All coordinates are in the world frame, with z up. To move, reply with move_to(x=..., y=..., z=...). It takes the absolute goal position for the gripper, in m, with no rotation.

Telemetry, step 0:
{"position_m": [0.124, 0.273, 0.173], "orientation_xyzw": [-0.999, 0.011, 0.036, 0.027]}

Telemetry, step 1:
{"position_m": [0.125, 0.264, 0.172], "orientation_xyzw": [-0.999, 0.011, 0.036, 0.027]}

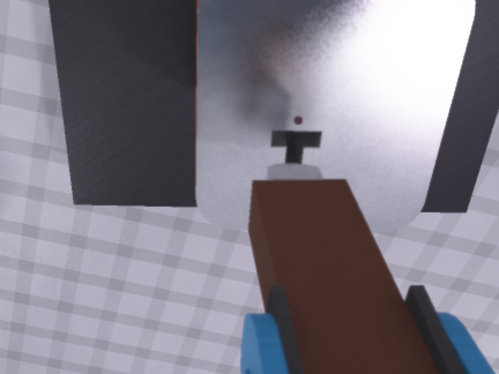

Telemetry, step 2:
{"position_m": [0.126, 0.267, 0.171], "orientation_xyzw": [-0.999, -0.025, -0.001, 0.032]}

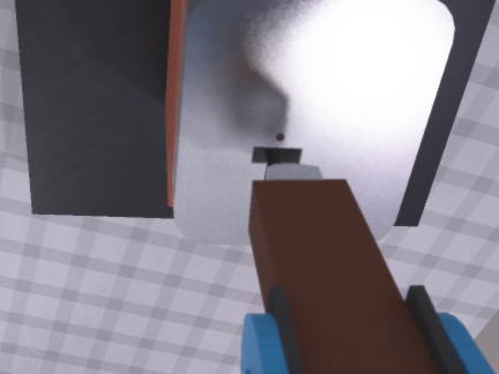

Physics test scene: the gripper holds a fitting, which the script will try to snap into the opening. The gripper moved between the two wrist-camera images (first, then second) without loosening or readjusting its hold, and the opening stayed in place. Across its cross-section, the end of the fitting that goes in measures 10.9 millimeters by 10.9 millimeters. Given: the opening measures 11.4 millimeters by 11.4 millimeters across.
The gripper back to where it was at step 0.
move_to(x=0.124, y=0.273, z=0.173)
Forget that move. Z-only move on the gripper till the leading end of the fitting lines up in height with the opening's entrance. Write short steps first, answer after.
Now at [0.126, 0.267, 0.171]
Move by [0.000, 0.000, -0.008]
x: 0.126 + 0.000 = 0.126
y: 0.267 + 0.000 = 0.267
z: 0.171 - 0.008 = 0.163
Final answer: move_to(x=0.126, y=0.267, z=0.163)
